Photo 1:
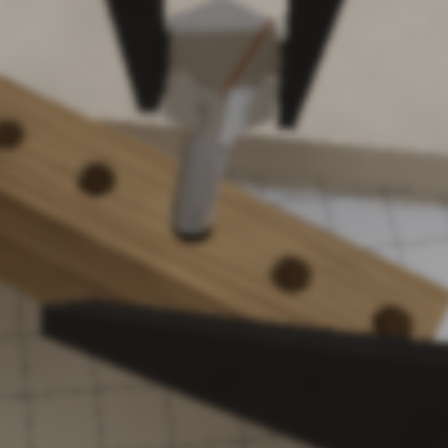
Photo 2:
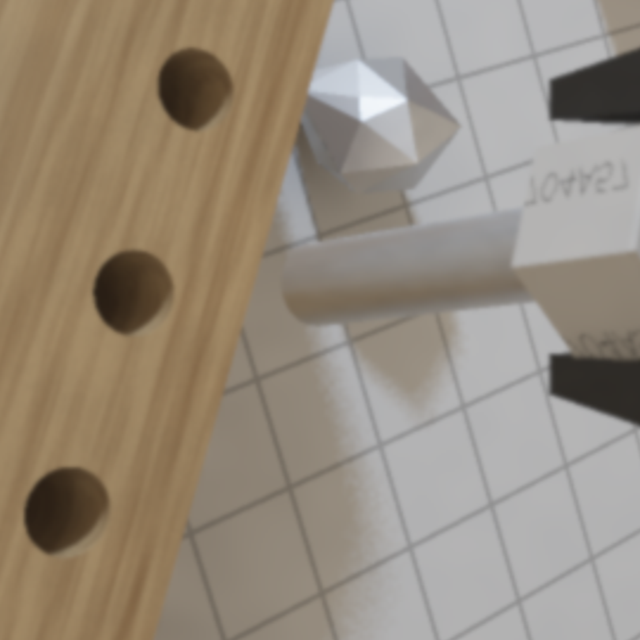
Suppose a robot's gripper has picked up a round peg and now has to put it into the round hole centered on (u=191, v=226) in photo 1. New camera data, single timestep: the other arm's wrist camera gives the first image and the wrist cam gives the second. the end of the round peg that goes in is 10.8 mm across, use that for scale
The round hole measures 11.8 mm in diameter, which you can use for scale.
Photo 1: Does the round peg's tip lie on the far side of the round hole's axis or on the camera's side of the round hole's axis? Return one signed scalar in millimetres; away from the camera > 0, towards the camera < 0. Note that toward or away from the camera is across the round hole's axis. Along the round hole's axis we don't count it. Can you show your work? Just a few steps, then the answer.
Photo 1: tip at (190, 214), round hole at (191, 226)
Photo 2: tip at (316, 284), round hole at (134, 292)
Let g be the gap along the axis, d the offset away from photo 1's camera, and s the offset to the right in photo 1
s ≈ -0.6 mm
In photo 1 it looks 2.7 mm out along the axis: 0.55 g + 0.83 d = 2.7
In photo 2 it looks 22.6 mm out along the axis: 0.44 g - 0.9 d + 0.04 s = 22.6
Solving: g = 24.7 mm, d = -13.1 mm
Answer: -13.1

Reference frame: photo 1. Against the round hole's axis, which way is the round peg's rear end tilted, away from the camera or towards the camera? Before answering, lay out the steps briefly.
Tip at (190, 214)
50 mm back along its center line: (215, 98)
If it were straight, that would be at (208, 86)
The difference has a component of 11.3 px towards the camera
At about 3.58 px/mm, that's 11.3 / 3.58 = 3.2 mm
Its rear end leans asin(3.2 / 50) = 4° that way, so its tip points away from the camera
Answer: Towards

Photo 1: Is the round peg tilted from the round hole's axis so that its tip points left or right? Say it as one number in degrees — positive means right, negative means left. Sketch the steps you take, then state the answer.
Tip at (190, 214)
50 mm back along its center line: (215, 98)
If it were straight, that would be at (208, 86)
The difference has a component of 7.8 px right
At about 4.65 px/mm, that's 7.8 / 4.65 = 1.7 mm
Its rear end leans asin(1.7 / 50) = 2° that way, so its tip points left
Answer: -2
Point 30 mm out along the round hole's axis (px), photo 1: (201, 160)
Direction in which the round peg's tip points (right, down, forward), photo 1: [-0.03, 0.55, 0.83]
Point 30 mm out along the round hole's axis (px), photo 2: (246, 282)
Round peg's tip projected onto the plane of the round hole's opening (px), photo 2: (221, 293)
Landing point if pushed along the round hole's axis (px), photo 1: (183, 266)

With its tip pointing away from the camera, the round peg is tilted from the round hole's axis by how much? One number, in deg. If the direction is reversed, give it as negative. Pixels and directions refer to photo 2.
-4
